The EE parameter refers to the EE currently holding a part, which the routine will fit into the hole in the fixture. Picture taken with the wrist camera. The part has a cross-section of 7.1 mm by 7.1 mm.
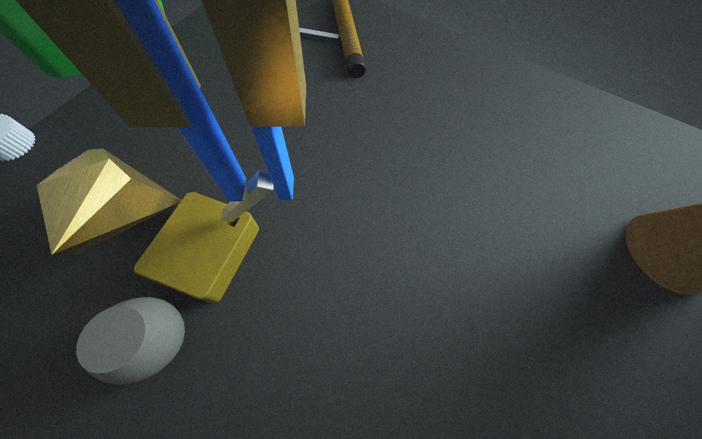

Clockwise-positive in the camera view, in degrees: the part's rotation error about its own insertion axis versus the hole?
-23°
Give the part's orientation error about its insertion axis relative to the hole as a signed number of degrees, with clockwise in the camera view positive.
-23°
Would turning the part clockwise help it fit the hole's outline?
Yes.
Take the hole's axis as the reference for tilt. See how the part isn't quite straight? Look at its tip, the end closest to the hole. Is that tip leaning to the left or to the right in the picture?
Left
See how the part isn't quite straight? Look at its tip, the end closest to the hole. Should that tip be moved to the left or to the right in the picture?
Right
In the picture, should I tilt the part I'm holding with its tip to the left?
No
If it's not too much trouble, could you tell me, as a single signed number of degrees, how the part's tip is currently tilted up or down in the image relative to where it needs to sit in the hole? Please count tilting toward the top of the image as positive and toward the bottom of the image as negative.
+10°
